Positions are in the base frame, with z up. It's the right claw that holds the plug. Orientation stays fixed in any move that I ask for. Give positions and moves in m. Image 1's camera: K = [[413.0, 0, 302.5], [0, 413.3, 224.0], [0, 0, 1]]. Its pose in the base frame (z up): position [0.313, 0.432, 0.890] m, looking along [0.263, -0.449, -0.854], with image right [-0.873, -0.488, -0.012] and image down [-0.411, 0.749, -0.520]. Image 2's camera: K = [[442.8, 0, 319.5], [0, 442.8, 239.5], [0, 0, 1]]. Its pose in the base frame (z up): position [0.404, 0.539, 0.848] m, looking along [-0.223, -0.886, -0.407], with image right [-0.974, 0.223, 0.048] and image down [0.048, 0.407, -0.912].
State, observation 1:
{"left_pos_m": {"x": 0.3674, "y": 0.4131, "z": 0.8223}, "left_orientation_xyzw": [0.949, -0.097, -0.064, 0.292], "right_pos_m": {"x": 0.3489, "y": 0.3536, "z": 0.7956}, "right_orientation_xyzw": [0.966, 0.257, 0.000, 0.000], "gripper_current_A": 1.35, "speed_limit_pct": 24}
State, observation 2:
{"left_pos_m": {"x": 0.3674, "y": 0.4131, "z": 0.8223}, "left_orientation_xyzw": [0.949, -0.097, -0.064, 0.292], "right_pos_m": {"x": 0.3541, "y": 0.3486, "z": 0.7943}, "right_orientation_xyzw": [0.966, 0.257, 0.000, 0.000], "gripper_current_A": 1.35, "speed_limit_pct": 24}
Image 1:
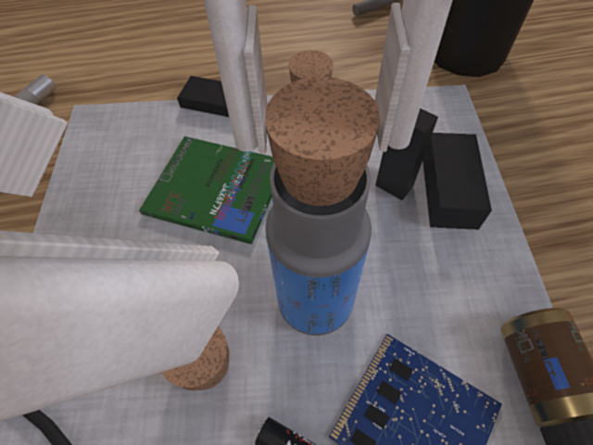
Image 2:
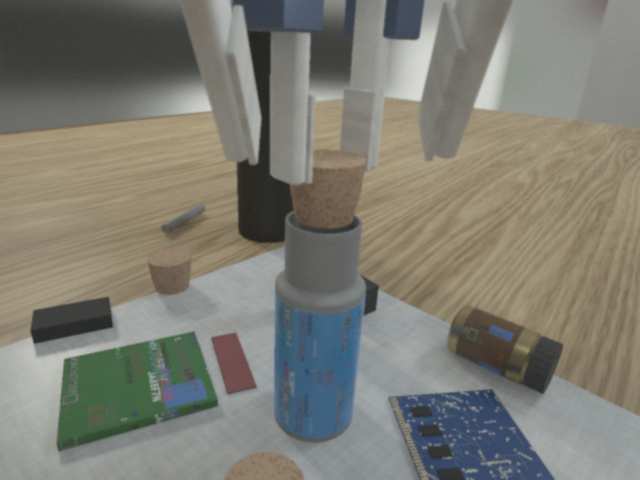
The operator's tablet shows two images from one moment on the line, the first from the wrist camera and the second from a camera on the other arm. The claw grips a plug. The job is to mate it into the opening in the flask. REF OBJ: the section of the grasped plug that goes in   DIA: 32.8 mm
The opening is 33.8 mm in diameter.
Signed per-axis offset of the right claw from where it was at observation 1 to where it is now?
{"x": 0.0052, "y": -0.0050, "z": -0.0013}

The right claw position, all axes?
{"x": 0.3541, "y": 0.3486, "z": 0.7943}

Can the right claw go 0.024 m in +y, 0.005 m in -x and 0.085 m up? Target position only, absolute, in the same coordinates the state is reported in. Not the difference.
{"x": 0.3491, "y": 0.3726, "z": 0.8793}
